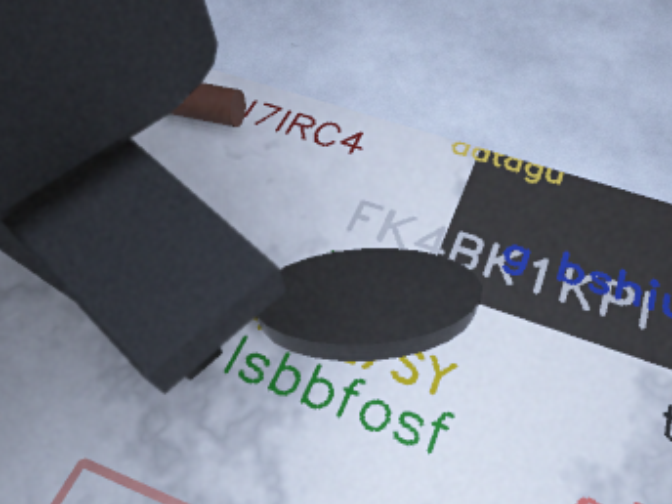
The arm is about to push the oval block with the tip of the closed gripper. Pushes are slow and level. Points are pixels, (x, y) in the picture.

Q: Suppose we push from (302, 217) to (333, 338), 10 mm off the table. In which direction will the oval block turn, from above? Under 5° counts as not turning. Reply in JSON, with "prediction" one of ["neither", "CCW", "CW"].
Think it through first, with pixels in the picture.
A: In the picture, it goes mostly down.
The center of mass is at (368, 304).
The push's line passes left of the center of mass.
Pushing down, left of the center of mass, turns it counterclockwise.
Answer: {"prediction": "CCW"}
